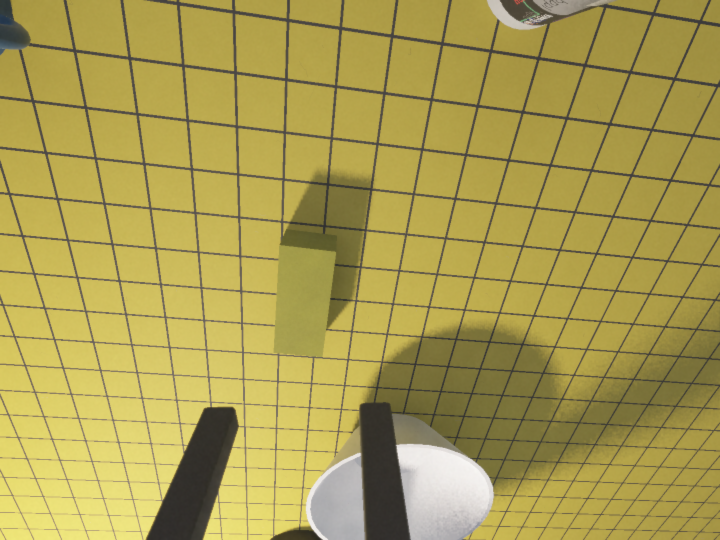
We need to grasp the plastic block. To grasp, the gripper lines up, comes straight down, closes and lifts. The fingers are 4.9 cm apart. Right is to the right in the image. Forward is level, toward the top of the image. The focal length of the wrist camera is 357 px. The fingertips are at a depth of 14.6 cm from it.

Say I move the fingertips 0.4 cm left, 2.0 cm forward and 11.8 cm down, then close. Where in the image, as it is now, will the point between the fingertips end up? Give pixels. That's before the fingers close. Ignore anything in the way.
(310, 253)

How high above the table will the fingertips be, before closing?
2.2 cm

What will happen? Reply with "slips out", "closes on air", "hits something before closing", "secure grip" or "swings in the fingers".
secure grip

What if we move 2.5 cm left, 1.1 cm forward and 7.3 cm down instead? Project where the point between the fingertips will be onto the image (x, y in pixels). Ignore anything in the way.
(268, 298)

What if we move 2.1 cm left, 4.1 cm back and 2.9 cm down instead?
(271, 426)
